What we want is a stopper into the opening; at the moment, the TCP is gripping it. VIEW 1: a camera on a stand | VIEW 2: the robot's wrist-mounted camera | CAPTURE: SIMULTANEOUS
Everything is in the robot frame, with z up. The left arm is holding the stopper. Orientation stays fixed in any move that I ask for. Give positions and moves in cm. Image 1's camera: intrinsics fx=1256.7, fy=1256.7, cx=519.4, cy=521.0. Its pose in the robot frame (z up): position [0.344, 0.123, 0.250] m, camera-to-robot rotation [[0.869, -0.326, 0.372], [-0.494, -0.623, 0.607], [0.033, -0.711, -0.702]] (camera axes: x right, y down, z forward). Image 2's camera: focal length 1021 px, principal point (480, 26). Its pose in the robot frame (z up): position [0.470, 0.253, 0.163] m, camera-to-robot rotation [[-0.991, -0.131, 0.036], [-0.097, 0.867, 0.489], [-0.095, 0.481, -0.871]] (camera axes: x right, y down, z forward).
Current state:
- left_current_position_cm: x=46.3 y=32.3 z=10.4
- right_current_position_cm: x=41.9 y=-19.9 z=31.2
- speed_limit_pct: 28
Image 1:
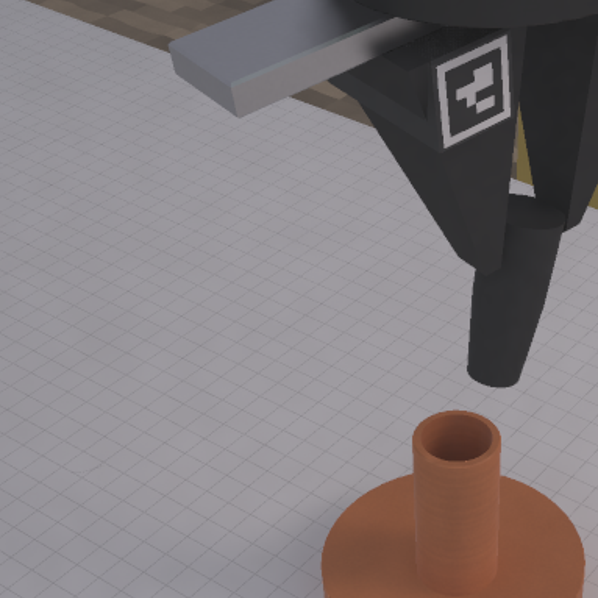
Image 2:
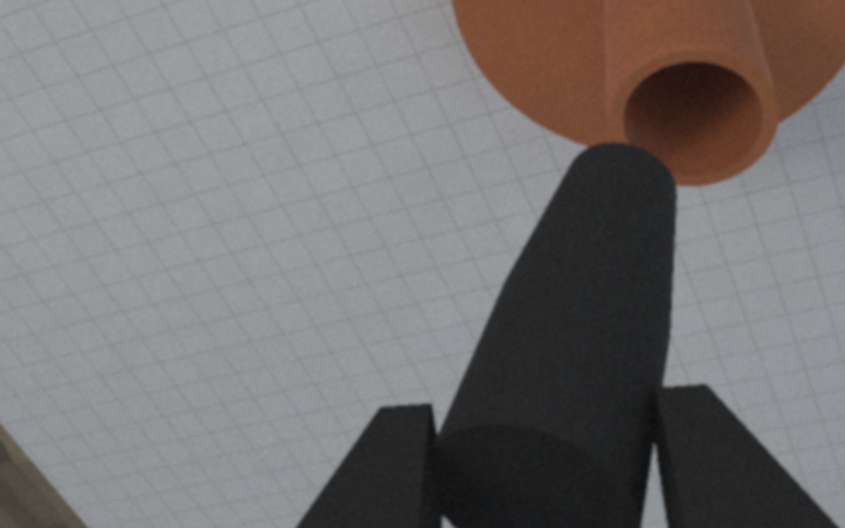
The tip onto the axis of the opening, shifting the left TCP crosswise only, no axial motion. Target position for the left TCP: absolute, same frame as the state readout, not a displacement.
x=45.4 y=32.3 z=10.4
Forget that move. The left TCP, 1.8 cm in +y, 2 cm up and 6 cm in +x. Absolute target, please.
x=52.3 y=34.1 z=12.4
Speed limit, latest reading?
28%
